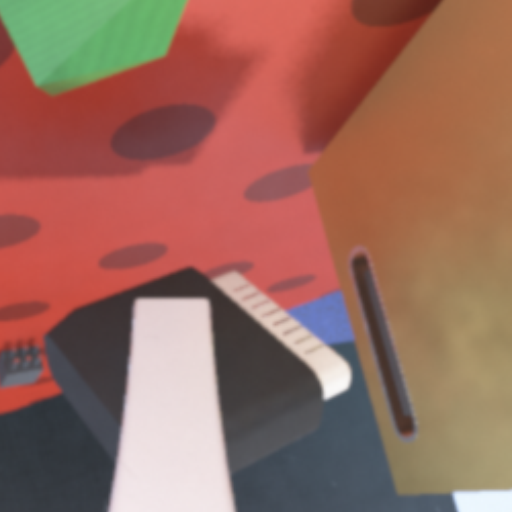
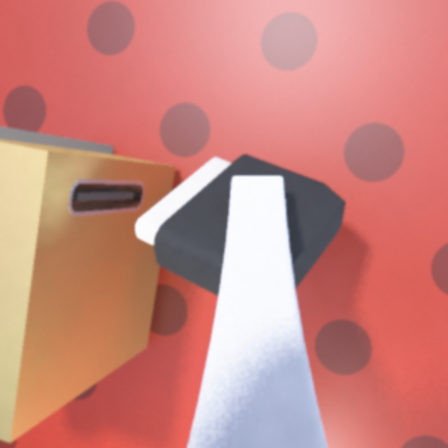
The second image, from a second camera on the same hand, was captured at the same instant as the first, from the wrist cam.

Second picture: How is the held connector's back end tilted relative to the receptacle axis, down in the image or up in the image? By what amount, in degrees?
down, 11 degrees
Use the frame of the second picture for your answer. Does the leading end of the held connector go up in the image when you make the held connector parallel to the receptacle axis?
no
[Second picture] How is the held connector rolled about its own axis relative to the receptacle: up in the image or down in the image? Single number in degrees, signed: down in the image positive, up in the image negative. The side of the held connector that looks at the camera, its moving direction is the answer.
38
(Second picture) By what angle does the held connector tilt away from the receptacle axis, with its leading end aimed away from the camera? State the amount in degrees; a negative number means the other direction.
12
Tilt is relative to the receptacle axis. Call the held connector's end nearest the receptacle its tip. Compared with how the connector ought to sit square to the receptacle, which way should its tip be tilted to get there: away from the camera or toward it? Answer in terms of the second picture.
Toward it
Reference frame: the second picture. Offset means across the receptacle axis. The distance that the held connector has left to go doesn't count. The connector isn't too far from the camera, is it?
Yes, it is.
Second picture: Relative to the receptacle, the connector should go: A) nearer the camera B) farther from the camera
A
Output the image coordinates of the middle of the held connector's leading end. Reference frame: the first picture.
[285, 326]
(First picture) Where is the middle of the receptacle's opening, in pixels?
[381, 343]
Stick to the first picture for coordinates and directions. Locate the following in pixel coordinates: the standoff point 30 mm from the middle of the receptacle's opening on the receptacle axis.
[200, 381]
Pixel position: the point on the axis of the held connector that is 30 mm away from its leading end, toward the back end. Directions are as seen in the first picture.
[119, 398]
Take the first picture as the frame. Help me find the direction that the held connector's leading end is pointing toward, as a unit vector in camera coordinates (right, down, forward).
[0.84, -0.37, 0.40]
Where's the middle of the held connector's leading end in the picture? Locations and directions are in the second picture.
[180, 194]
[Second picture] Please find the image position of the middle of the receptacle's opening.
[111, 196]
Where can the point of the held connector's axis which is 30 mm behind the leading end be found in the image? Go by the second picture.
[293, 244]
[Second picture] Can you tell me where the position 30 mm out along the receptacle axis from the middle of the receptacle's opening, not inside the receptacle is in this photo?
[238, 222]
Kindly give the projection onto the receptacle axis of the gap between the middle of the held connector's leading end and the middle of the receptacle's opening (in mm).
13.6 mm
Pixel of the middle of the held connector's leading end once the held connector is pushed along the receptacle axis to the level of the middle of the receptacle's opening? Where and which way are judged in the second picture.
[126, 184]
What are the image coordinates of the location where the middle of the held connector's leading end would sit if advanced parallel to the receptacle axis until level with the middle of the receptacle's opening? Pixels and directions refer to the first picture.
[363, 310]
